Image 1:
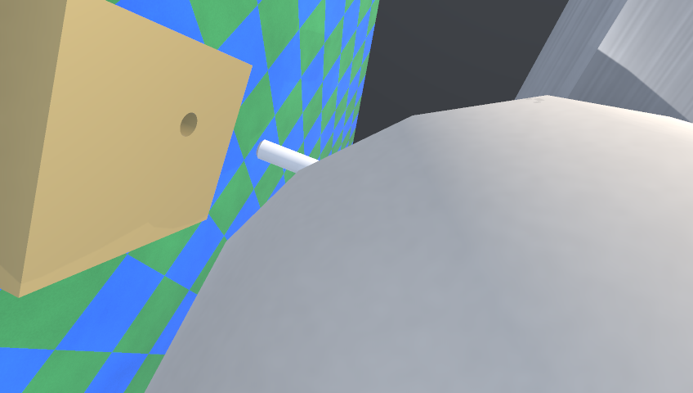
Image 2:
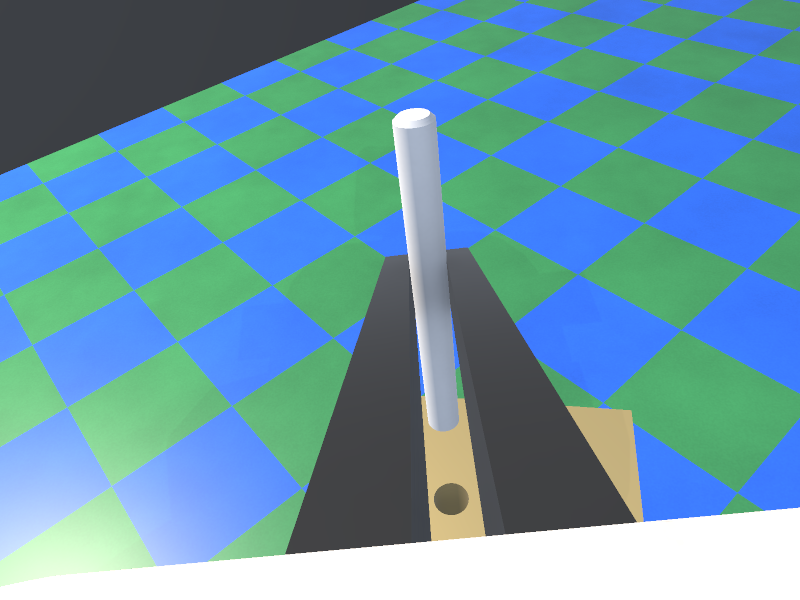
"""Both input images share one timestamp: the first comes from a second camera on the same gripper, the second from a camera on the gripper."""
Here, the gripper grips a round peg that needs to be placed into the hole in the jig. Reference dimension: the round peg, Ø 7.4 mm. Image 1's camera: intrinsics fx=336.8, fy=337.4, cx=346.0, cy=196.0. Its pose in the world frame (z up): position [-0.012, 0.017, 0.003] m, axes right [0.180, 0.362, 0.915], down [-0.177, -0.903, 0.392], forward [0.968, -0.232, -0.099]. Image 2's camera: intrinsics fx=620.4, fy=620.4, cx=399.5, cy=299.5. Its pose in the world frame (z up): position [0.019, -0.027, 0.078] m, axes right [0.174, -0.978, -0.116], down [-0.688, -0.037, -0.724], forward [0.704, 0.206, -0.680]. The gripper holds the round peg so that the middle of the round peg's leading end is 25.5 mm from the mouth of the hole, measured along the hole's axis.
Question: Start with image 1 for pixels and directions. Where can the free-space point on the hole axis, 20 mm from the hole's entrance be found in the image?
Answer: [237, 145]

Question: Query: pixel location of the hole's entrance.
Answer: [188, 124]

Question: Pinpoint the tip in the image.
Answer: [259, 148]

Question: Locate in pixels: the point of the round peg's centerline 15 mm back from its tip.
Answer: [297, 162]

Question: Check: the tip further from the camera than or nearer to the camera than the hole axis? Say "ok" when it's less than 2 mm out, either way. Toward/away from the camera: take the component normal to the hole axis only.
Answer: Further

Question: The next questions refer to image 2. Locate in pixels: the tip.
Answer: [443, 422]

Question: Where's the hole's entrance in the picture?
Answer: [451, 498]

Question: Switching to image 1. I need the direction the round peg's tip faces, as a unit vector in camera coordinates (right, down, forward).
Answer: [-0.93, -0.36, 0.00]

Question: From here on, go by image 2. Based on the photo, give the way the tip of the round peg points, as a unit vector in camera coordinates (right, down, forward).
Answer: [0.11, 0.79, 0.60]

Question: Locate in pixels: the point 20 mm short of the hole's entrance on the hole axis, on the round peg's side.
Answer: [446, 456]

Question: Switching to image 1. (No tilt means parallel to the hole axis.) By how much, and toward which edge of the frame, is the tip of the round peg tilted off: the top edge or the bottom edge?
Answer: 1.9° toward the bottom edge

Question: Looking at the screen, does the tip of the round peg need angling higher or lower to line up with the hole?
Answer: Higher

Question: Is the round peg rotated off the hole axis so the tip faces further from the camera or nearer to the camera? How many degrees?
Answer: Nearer, 5.5°

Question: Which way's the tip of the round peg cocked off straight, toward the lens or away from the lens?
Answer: Toward

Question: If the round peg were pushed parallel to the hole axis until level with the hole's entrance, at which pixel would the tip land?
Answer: [199, 122]

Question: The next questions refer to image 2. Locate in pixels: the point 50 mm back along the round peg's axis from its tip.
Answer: [426, 246]

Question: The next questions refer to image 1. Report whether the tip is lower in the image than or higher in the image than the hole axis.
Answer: Higher

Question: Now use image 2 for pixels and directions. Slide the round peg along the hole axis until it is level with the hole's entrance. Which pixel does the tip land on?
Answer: [450, 478]
